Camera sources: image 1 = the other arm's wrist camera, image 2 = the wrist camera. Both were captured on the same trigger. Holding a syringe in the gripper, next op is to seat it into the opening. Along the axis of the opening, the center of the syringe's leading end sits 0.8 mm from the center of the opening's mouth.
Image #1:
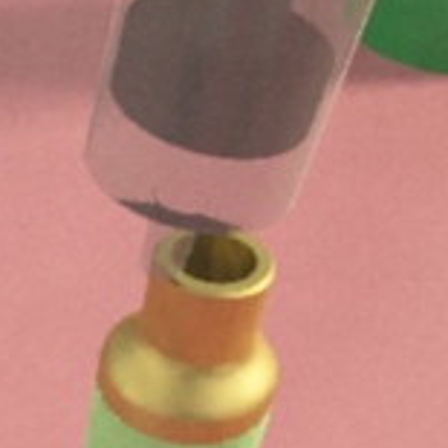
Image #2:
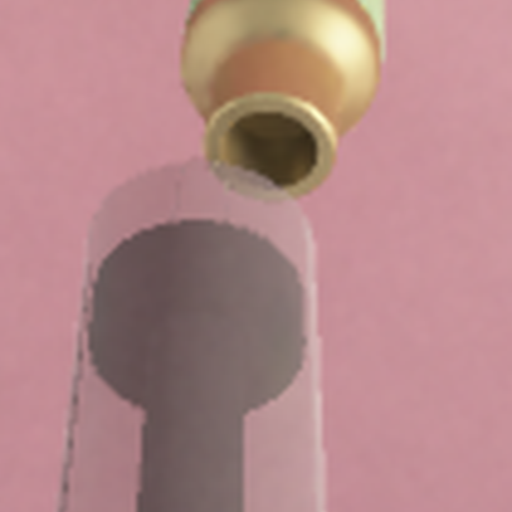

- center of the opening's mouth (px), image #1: (214, 257)
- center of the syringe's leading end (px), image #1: (160, 267)
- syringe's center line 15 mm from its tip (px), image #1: (200, 134)
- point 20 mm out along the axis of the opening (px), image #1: (257, 73)
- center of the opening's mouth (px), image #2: (269, 150)
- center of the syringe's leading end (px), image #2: (202, 175)
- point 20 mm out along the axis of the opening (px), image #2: (252, 284)
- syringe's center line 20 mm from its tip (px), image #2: (197, 313)
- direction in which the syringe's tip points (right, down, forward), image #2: [0.06, -0.51, 0.86]
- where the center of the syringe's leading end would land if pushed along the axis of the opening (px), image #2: (203, 170)
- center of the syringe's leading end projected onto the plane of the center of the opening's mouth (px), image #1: (158, 274)
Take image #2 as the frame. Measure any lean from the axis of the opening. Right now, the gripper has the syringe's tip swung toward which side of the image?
Left
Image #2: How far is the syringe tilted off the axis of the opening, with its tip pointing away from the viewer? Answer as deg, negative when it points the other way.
0
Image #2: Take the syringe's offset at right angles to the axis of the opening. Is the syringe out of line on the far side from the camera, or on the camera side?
On the far side from the camera, 3.7 mm.
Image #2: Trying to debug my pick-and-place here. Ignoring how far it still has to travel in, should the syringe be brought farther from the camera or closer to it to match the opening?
Closer
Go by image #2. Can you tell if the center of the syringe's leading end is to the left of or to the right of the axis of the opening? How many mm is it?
6.2 mm left
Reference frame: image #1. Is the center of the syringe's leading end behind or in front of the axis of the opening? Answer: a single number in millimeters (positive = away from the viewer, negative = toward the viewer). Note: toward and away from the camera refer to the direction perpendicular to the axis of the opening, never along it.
-4.7
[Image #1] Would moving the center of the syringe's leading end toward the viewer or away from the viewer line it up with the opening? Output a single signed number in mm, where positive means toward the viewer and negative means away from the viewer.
-4.7
